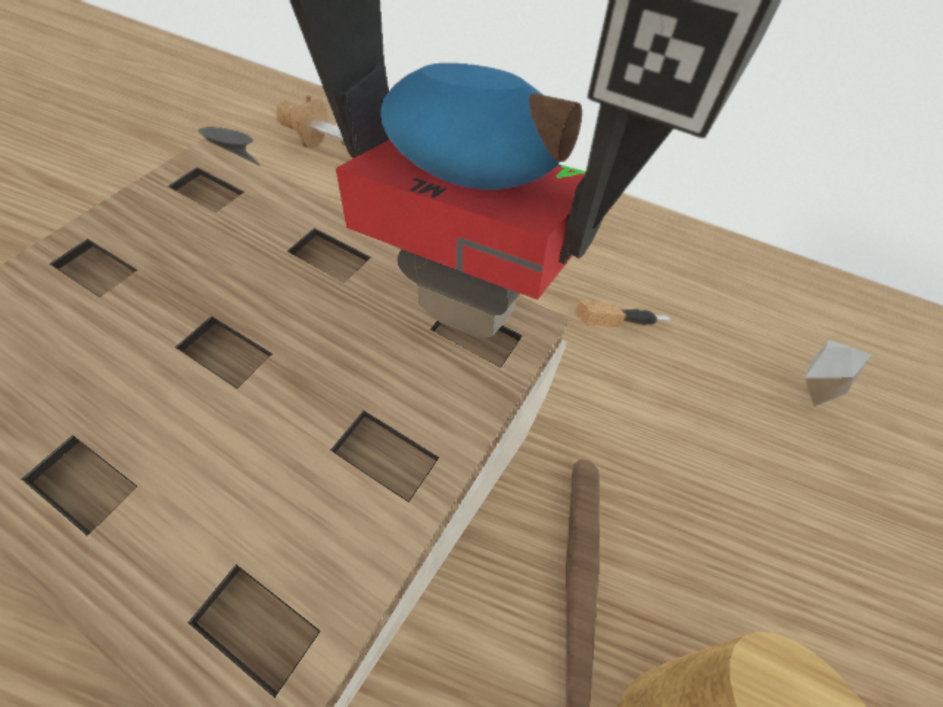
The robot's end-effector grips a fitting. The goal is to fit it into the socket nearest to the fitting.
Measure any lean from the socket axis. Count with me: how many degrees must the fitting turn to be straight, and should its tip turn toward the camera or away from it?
12 degrees, away from the camera.
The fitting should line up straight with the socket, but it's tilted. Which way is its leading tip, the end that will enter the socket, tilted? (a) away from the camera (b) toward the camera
b
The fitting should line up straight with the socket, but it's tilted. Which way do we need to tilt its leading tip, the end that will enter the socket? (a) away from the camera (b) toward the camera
a
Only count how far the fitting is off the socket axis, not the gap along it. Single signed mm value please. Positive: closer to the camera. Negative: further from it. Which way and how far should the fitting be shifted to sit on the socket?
-2
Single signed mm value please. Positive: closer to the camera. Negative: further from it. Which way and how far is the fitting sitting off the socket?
2
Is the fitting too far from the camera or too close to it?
Too close to the camera, by 2 mm.
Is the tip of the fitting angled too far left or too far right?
Too far right
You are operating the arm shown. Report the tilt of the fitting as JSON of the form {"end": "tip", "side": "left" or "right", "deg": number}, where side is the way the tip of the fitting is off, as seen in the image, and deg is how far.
{"end": "tip", "side": "right", "deg": 2}
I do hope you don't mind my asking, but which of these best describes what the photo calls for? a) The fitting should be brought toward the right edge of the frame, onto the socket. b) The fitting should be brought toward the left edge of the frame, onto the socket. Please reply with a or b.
a
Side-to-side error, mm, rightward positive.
-3 mm
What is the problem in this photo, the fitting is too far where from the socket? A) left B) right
A
